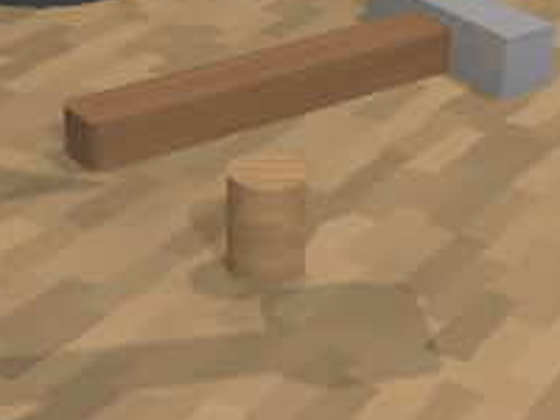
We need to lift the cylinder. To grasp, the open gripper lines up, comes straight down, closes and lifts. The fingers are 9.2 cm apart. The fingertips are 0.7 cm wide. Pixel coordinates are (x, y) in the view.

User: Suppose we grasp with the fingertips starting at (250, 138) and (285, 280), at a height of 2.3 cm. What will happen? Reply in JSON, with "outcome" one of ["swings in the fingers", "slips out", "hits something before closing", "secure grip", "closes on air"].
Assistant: {"outcome": "secure grip"}
